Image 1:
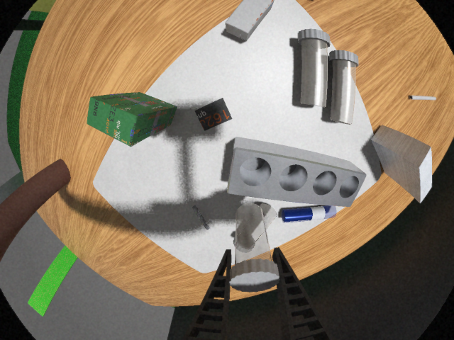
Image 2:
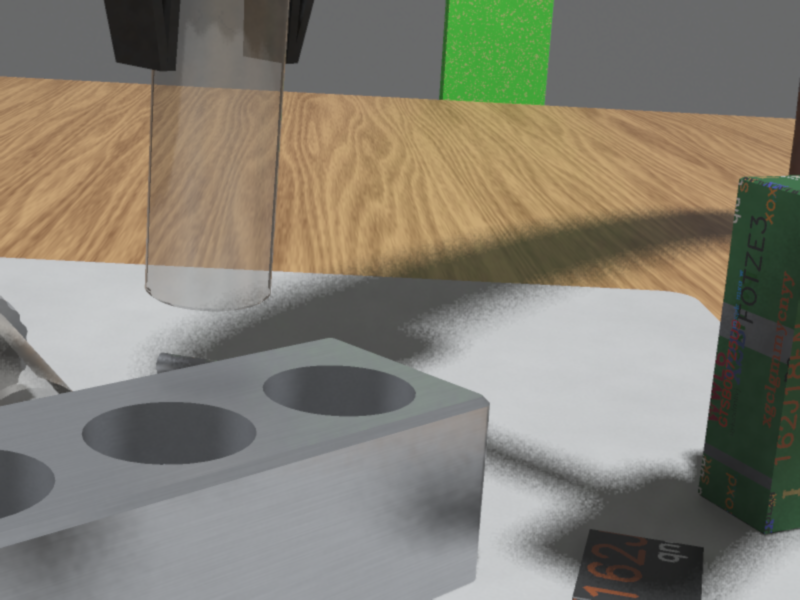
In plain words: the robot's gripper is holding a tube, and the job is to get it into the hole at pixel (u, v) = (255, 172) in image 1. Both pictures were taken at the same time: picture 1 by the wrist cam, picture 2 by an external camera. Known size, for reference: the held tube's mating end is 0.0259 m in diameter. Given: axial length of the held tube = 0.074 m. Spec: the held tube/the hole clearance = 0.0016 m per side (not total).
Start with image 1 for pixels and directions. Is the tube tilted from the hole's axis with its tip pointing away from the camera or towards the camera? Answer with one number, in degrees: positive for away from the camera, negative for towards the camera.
2

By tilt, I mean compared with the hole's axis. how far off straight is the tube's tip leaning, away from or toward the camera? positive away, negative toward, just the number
+2°

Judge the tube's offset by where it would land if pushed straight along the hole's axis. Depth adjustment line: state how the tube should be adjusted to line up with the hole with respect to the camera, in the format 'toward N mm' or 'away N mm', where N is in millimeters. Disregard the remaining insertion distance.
toward 38.1 mm

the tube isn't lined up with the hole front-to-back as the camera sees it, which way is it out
back, away from the camera

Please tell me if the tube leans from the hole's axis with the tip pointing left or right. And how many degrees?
1° left

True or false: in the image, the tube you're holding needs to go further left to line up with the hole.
False

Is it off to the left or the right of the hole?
left

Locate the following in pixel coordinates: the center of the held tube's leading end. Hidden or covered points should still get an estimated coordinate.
(249, 213)

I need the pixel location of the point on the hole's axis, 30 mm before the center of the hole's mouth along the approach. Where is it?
(259, 191)

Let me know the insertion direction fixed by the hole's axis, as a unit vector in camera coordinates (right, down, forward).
[0.07, -0.44, 0.89]

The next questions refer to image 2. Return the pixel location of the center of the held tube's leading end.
(208, 293)

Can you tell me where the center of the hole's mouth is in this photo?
(339, 389)

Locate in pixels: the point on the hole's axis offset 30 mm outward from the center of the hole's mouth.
(347, 234)

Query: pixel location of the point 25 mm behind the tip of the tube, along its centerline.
(213, 175)

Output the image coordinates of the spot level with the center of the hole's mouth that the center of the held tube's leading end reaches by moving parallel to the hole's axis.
(207, 339)

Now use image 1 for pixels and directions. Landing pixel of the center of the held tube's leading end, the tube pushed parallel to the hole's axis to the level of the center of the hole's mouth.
(248, 206)
